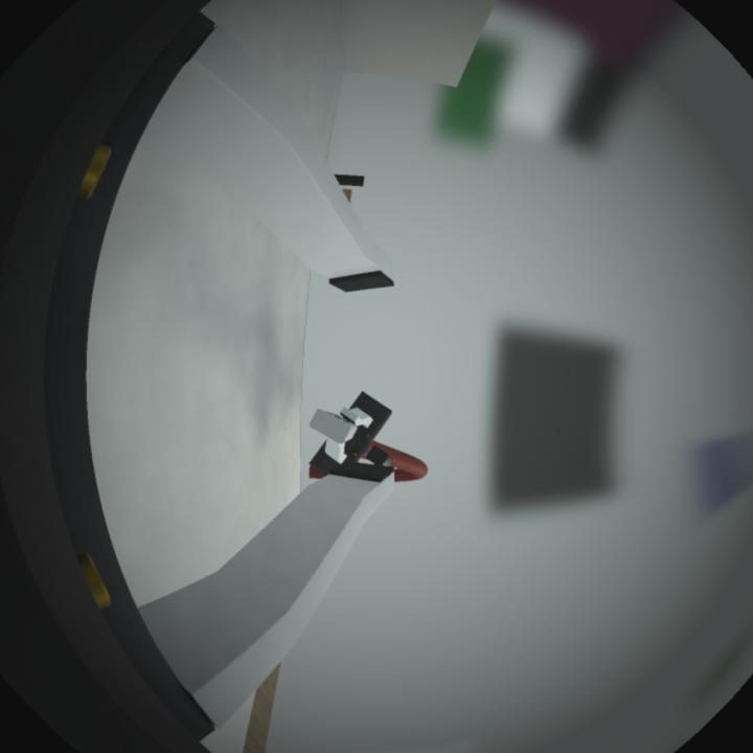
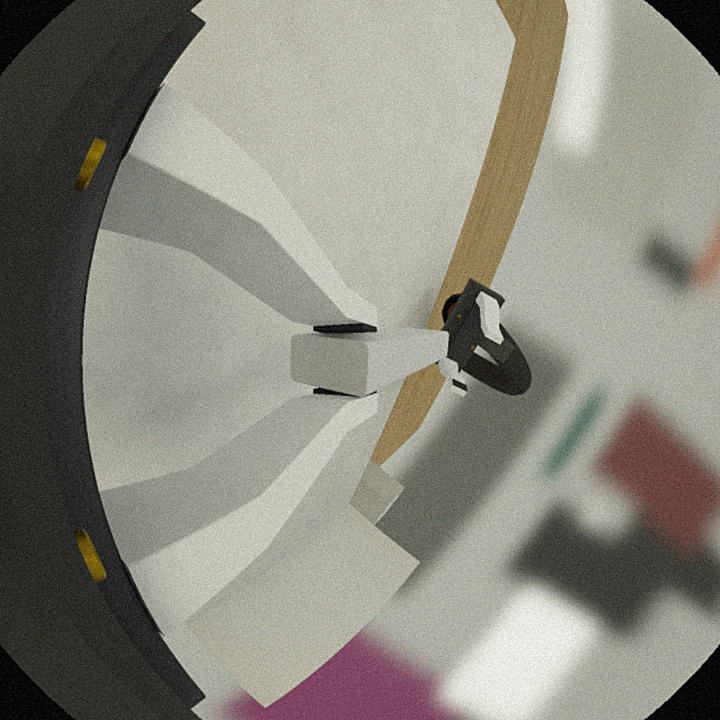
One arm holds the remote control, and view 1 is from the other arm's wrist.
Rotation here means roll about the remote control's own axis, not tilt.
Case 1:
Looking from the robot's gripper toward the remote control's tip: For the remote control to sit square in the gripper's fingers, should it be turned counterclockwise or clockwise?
Counterclockwise
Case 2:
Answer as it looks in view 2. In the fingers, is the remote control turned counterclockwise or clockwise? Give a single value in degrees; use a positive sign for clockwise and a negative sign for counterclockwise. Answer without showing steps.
8
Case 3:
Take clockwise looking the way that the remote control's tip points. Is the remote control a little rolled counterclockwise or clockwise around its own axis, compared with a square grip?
Clockwise
